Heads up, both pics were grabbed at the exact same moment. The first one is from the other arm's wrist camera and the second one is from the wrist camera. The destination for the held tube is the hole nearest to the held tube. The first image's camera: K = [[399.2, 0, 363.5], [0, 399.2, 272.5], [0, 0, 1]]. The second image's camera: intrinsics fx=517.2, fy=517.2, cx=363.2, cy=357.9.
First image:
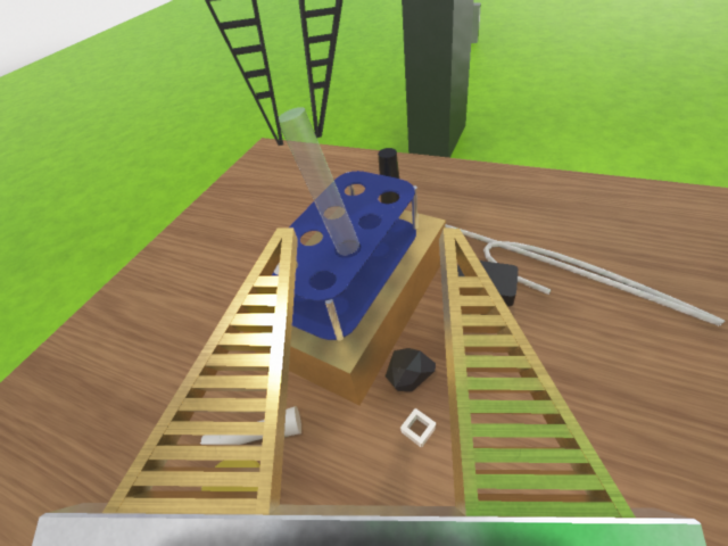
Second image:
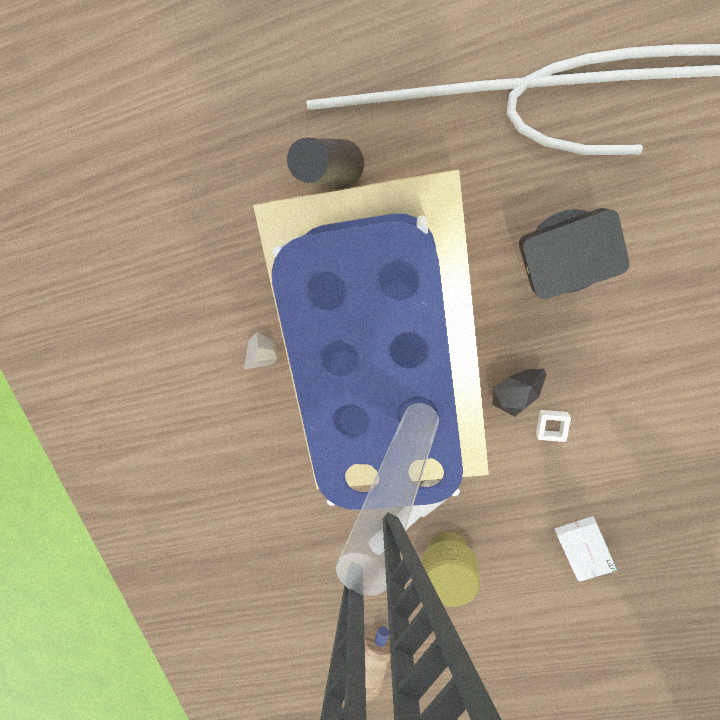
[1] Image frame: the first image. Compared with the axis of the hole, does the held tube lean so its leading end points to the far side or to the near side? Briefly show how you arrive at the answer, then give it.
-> If it were straight, the held tube would be seen about 47° from end-on
It's seen about 54° from end-on
Its rear end leans 54 - 47 = 7° to the far side, so its leading end points to the near side
So: near side
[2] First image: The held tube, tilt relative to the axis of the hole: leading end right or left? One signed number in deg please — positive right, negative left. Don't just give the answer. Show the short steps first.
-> Leading end at (348, 248)
50 mm back along its center line: (323, 188)
If it were straight, that would be at (336, 189)
The difference has a component of 13.3 px left
At about 1.61 px/mm, that's 13.3 / 1.61 = 8.3 mm
Its rear end leans asin(8.3 / 50) = 10° that way, so its leading end points right
So: +10
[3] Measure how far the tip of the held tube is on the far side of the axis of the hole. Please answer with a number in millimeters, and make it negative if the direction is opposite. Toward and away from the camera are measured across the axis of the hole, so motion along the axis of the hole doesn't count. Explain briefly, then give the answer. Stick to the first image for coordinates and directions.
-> The first image: leading end at (348, 248), hole at (347, 248)
The second image: leading end at (421, 417), hole at (417, 415)
Let g be the gap along the axis, d the offset away from the first image's camera, and s the offset to the right in the first image
s ≈ 0.8 mm
In the first image it looks 0.0 mm out along the axis: 0.74 g + 0.68 d = 0.0
In the second image it looks 1.2 mm out along the axis: 0.44 g - 0.61 d - 0.65 s = 1.2
Solving: g = 1.6 mm, d = -1.7 mm
So: -1.7
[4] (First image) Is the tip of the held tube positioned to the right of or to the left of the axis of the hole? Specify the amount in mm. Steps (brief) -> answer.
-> Leading end at (348, 248), hole at (347, 248)
Gap along the axis ≈ 1.5 mm
Pushed straight in, it lands at (349, 249)
Its miss has a component of 1.2 px right
Scale that way ≈ 1.41 px/mm
Offset = 1.2 / 1.41 = 0.9 mm
So: 0.9 mm right
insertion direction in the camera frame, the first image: [0.12, 0.68, 0.72]
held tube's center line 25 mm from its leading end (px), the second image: (410, 445)
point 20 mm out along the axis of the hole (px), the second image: (417, 435)
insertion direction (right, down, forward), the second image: [0.10, -0.34, 0.93]
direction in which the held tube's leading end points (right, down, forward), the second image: [0.28, -0.38, 0.88]
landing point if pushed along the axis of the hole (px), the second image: (421, 416)
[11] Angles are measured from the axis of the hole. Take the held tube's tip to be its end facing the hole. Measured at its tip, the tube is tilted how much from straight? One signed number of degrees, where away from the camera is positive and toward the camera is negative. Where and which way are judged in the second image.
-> -3°
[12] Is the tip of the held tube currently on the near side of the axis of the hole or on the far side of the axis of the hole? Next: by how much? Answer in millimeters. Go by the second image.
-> 0.6 mm to the far side
